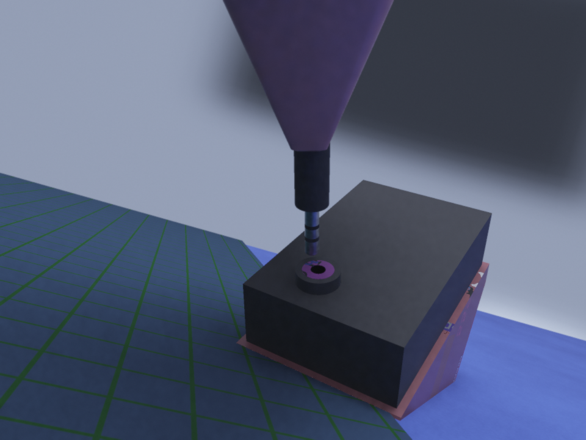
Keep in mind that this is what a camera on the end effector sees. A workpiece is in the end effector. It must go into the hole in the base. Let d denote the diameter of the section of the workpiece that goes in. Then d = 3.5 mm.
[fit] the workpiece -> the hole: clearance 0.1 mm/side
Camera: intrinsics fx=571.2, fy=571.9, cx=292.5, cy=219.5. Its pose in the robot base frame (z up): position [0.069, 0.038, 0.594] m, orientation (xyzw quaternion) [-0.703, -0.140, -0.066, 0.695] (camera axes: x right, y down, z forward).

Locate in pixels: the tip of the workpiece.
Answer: [311, 252]
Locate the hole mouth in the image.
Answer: [318, 269]
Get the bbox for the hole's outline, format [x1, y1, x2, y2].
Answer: [310, 265, 325, 274]
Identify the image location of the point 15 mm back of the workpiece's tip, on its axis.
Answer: [311, 199]
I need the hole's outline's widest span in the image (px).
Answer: 15 px
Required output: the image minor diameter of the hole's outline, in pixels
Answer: 9 px
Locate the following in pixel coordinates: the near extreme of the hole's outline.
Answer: [318, 274]
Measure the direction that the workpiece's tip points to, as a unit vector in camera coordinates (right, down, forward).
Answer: [0.02, 0.85, 0.52]
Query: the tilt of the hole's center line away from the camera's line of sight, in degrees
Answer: 55 deg
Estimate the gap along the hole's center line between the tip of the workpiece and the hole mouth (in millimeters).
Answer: 2 mm
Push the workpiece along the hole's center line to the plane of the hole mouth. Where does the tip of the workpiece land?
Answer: [311, 260]
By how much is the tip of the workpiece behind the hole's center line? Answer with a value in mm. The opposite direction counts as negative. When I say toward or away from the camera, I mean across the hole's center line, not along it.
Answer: 4
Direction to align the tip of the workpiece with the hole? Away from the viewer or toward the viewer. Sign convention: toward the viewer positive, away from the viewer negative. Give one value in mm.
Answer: 4
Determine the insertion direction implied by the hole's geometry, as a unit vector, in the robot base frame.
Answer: [0.20, 0.51, -0.84]
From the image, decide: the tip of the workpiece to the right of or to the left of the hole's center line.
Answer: left
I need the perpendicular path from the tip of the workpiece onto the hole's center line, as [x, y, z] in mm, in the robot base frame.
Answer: [2.3, -3.3, -1.4]
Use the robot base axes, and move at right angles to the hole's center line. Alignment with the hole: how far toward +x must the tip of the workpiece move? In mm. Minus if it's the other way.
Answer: 2
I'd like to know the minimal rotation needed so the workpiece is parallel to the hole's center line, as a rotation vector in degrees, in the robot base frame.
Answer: [-1, 1, 0]
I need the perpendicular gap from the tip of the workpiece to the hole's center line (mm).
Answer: 4 mm
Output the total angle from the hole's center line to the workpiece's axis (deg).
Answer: 1 deg
